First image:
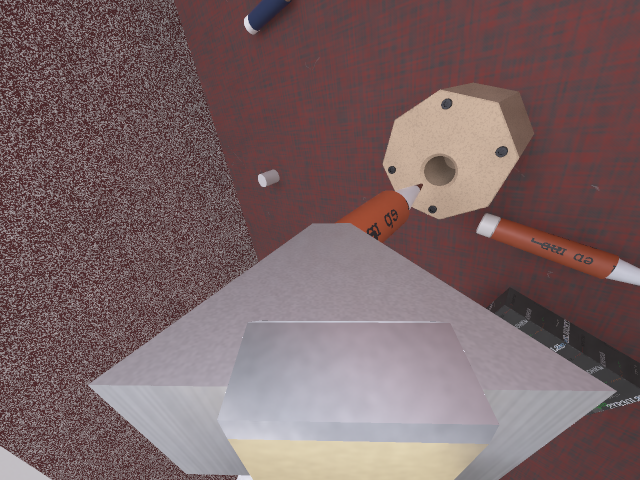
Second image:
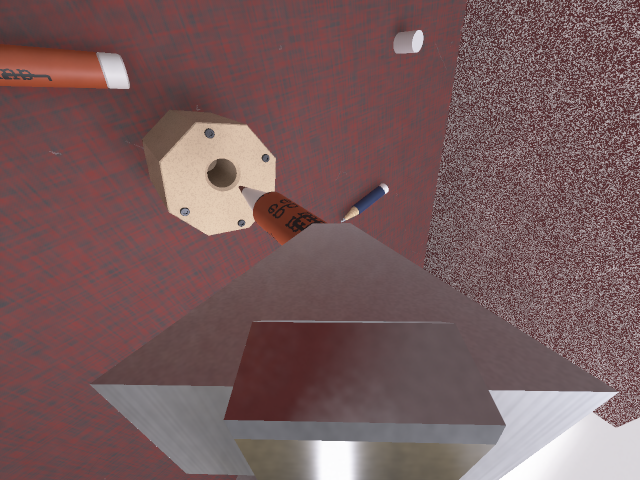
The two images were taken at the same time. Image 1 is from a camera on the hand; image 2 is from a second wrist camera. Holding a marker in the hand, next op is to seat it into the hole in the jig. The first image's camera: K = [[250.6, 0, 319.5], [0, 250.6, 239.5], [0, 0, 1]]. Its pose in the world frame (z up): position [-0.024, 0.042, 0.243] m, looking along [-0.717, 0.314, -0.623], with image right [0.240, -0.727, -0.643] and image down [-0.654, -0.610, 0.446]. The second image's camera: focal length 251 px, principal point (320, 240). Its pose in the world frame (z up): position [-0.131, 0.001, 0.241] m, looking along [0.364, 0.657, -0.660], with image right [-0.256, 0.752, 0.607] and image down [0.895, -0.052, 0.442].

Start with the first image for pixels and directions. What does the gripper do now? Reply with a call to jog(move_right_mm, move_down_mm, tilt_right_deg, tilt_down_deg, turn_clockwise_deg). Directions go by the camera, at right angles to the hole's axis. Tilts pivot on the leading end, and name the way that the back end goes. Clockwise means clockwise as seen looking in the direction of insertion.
jog(0.0, 0.3, 0, 0, 0)
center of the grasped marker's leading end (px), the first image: (421, 185)
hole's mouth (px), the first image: (438, 172)
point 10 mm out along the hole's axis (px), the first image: (432, 176)
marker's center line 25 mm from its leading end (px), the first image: (402, 200)
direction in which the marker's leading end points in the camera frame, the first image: [0.65, -0.45, 0.62]
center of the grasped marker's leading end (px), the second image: (240, 187)
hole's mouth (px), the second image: (223, 174)
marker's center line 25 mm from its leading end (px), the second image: (259, 201)
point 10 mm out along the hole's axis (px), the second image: (229, 178)
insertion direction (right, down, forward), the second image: [-0.61, -0.44, 0.66]
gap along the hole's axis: 27.8 mm
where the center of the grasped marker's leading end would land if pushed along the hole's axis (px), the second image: (223, 174)
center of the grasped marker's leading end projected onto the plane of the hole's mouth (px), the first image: (438, 171)
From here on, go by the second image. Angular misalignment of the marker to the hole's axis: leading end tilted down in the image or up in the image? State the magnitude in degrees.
0 deg
